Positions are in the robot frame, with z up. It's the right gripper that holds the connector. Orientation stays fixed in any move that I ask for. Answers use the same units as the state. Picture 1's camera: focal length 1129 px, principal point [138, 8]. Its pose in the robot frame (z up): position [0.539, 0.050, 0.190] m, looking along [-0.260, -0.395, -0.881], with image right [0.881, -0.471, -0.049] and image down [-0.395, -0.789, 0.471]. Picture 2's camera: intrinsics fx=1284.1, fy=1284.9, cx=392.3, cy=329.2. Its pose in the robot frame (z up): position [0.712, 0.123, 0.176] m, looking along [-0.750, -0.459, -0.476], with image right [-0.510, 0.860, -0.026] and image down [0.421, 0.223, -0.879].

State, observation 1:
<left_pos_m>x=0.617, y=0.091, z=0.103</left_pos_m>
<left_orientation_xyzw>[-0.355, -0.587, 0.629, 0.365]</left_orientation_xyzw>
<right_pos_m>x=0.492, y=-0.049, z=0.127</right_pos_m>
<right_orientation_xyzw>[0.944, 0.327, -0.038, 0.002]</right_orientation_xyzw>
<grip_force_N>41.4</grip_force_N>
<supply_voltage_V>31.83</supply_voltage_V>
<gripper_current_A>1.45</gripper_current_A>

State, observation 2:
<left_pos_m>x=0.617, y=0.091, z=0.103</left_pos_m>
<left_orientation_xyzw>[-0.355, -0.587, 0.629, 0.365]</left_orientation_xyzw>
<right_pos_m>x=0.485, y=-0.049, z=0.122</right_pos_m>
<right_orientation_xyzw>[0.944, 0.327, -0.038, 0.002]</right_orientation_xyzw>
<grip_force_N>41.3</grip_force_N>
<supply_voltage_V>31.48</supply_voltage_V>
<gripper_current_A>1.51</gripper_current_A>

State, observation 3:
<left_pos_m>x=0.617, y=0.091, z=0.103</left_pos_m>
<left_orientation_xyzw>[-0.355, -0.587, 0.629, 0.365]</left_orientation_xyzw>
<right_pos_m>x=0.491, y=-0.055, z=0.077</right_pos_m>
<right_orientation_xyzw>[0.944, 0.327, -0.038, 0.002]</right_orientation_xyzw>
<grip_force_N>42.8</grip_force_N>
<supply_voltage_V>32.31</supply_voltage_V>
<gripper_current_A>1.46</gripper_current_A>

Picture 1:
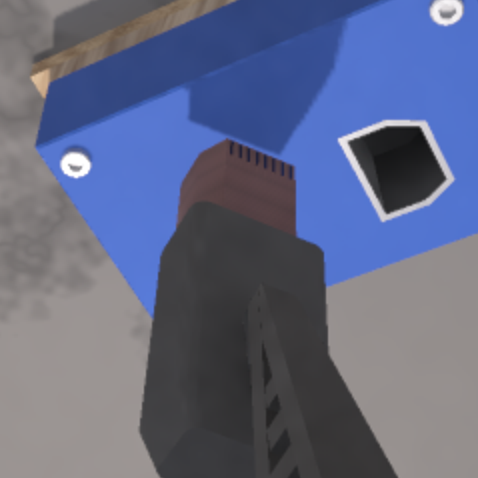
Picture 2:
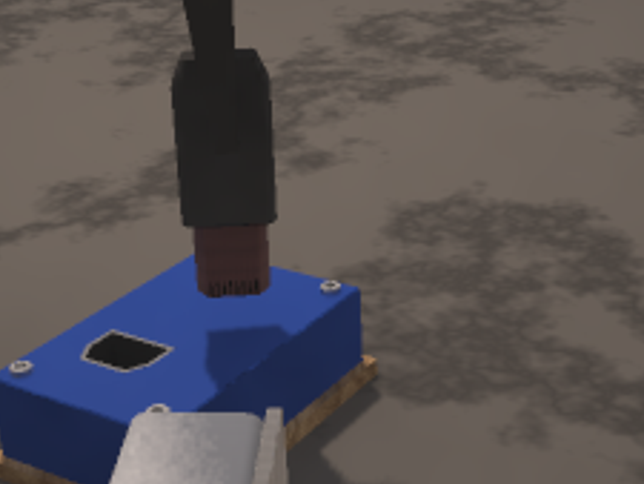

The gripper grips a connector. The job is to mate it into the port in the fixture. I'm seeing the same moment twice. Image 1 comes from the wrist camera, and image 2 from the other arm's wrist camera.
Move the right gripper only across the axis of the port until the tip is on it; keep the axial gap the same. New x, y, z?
x=0.513, y=-0.073, z=0.077
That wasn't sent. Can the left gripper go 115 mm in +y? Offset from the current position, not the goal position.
x=0.000, y=0.115, z=0.000
